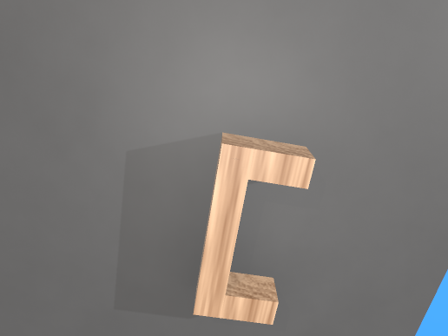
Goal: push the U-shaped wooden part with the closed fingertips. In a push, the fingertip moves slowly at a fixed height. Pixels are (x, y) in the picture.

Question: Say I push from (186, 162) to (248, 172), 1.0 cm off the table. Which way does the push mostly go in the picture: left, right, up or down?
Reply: right

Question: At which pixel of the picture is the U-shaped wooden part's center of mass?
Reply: (237, 230)

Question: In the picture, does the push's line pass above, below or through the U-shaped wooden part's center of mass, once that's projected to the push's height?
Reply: Above it

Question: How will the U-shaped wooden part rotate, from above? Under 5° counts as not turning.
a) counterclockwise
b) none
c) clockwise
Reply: c
